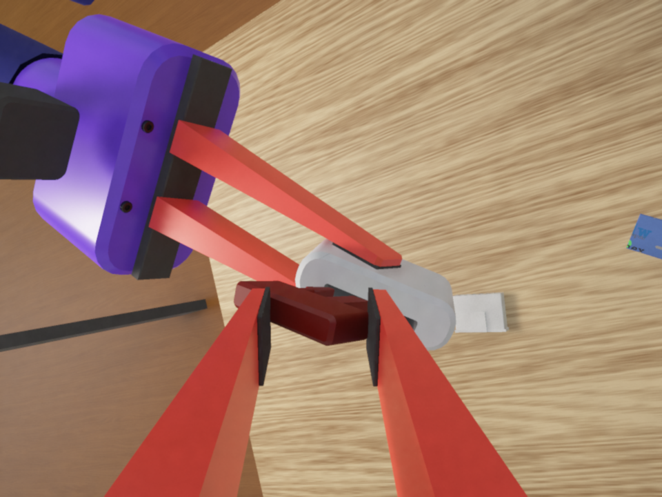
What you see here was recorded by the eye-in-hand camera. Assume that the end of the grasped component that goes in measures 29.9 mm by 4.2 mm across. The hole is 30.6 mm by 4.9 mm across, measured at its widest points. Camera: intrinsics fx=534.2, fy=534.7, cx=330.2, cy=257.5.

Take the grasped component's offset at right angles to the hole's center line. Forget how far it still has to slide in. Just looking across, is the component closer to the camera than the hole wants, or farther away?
closer
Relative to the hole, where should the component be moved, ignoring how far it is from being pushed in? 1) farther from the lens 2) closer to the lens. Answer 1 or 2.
1
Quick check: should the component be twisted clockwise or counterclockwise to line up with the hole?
clockwise
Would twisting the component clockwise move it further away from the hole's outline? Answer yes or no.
No
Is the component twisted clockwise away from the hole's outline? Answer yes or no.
No
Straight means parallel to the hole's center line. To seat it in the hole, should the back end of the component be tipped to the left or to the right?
right
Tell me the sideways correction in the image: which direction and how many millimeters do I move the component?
Right, 2.5 mm
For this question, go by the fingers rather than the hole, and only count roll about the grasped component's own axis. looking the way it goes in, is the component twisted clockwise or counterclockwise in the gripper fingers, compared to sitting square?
clockwise
